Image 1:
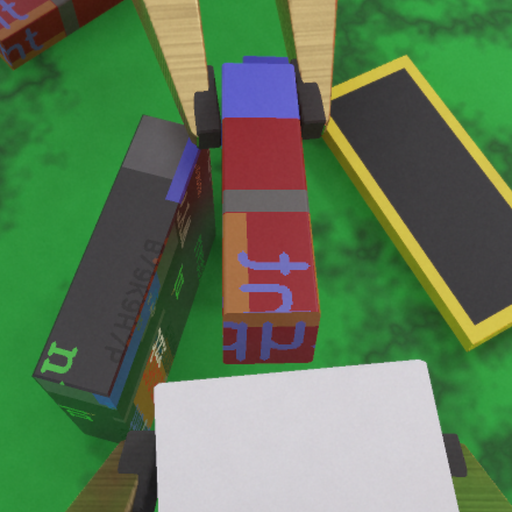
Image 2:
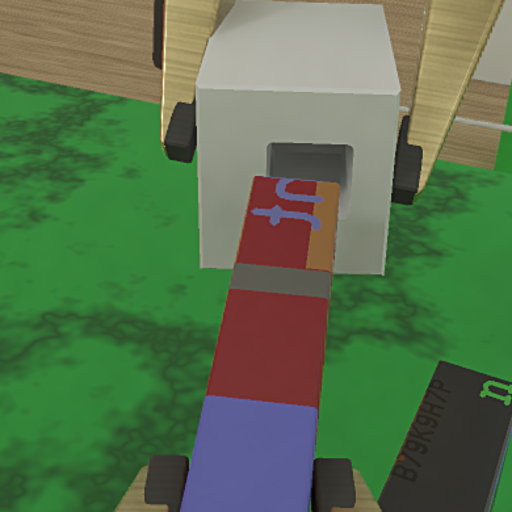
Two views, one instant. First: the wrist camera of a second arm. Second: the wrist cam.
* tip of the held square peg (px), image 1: (270, 339)
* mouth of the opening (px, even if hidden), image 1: (263, 410)
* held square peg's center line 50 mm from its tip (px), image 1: (260, 157)
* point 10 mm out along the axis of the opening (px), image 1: (257, 358)
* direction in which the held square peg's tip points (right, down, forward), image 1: [0.06, 0.73, -0.68]
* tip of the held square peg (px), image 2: (295, 211)
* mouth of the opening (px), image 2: (308, 181)
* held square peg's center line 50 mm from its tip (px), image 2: (264, 413)
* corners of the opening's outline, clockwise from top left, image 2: (266, 141), (354, 144), (349, 219), (265, 216)
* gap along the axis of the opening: 13.5 mm
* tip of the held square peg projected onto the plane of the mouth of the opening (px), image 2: (296, 180)
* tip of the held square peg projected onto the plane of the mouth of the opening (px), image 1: (278, 409)
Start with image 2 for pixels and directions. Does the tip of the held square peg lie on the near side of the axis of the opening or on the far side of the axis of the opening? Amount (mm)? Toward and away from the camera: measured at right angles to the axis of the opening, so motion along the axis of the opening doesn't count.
near side, 0.2 mm
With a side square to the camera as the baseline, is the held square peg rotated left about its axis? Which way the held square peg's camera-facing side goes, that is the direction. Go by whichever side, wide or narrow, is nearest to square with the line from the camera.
yes
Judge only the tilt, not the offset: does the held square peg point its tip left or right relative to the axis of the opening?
right
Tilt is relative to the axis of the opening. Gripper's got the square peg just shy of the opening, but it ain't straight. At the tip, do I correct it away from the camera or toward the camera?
Away
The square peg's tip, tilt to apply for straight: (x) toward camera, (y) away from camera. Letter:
y
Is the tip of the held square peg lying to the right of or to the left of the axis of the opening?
left
